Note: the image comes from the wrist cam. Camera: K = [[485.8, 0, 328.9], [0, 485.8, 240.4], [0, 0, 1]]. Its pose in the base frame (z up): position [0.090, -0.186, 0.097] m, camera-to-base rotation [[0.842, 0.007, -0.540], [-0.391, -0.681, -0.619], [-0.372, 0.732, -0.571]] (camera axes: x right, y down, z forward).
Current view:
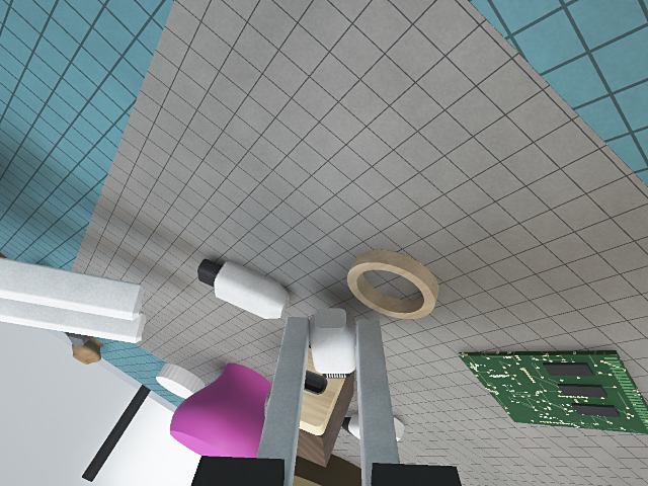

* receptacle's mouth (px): [311, 382]
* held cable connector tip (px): [336, 370]
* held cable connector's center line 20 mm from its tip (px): [333, 346]
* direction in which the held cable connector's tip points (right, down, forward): [0.06, 0.67, 0.74]
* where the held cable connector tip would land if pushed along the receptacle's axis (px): [336, 380]
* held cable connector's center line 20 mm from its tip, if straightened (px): [335, 349]
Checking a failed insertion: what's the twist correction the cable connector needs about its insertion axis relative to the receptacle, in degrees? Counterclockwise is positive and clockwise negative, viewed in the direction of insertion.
-20°
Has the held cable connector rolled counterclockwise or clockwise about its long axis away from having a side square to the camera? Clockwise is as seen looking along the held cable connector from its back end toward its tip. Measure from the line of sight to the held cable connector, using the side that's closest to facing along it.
clockwise
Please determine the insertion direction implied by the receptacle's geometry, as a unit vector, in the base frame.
[-0.40, -0.92, 0.00]
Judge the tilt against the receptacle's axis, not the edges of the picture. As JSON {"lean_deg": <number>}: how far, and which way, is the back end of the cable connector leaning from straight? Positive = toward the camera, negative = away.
{"lean_deg": -4}
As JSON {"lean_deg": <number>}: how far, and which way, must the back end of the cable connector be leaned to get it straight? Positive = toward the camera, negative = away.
{"lean_deg": 4}
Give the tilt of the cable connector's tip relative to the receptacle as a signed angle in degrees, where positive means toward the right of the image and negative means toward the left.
+2°
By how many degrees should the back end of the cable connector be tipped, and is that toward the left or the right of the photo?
2°, toward the right.
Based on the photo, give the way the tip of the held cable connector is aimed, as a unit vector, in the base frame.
[-0.34, -0.94, 0.05]
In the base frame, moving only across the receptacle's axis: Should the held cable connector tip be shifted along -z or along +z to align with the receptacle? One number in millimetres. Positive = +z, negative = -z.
4.7
